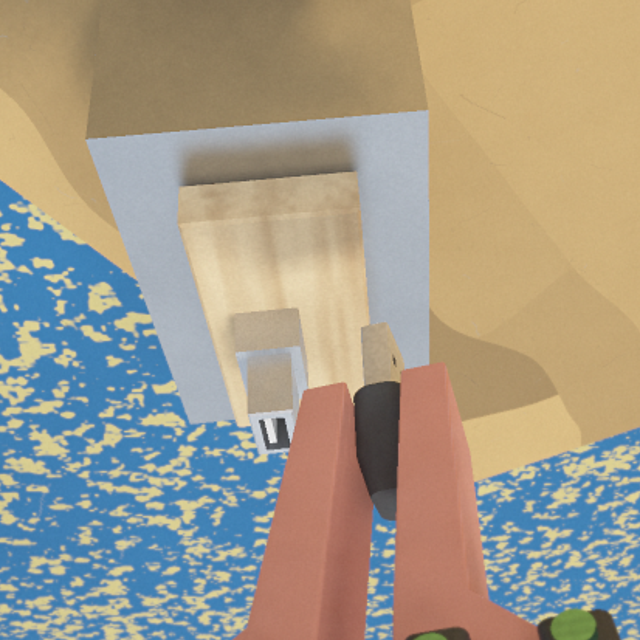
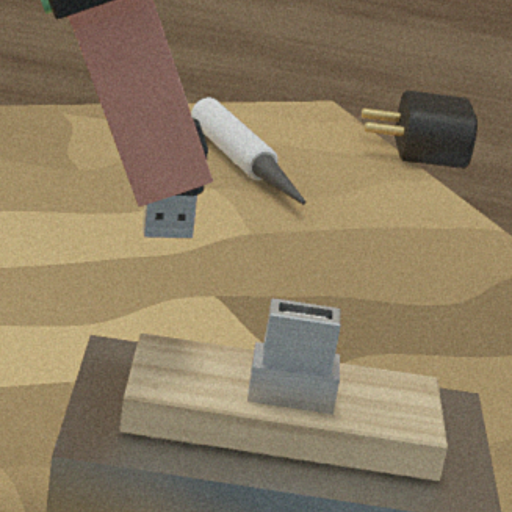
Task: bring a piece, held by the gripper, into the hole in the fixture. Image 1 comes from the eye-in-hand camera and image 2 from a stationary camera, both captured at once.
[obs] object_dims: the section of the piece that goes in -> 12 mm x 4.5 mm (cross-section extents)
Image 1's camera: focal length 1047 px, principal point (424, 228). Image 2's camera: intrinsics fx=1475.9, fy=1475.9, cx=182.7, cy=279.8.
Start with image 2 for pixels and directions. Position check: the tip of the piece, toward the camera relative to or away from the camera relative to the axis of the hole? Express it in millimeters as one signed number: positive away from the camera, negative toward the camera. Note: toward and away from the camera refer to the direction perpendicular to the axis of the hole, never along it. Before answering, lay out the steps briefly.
Image 2: tip at (167, 234), hole at (305, 310)
Image 1: tip at (382, 343), hole at (275, 434)
Let g be the gap along the axis, d the offset away from image 2's camera, and s the offset to the right in image 2
s ≈ -34.7 mm
In image 2 it looks 12.1 mm out along the axis: 0.9 g + 0.44 d + 0.02 s = 12.1
In image 1 it looks 18.0 mm across the axis (right is positive): 1.0 d + 0.09 s = 18.0
Solving: g = 3.9 mm, d = 21.1 mm
Final answer: 21.1

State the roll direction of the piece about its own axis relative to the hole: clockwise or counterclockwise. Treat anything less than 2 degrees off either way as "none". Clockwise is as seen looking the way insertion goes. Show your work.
Across its tip, its midline runs from (142, 233) to (192, 235)
Matched to the hole, that would run from (142, 231) to (192, 237)
So it's rolled about 12° counterclockwise
Final answer: counterclockwise

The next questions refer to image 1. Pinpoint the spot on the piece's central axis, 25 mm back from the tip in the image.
(393, 480)

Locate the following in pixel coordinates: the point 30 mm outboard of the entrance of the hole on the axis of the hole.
(279, 587)

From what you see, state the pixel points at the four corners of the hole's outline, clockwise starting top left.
(258, 419), (284, 417), (291, 447), (266, 450)

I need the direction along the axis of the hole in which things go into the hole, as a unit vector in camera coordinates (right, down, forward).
[-0.11, -0.77, 0.63]

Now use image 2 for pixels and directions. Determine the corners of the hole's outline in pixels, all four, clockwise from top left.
(279, 302), (332, 310), (332, 319), (278, 311)

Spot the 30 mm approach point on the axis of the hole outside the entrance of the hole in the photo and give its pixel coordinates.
(327, 189)

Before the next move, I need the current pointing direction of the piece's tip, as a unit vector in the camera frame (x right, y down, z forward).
[-0.09, 0.89, 0.45]

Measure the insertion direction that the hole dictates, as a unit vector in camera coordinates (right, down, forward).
[-0.12, 0.89, 0.43]

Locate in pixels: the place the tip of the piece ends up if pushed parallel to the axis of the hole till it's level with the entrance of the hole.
(165, 250)

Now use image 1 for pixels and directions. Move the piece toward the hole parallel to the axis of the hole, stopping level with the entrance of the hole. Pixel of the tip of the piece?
(380, 322)

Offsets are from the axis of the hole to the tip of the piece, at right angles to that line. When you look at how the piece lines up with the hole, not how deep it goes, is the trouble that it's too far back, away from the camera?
No

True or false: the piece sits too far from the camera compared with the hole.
False
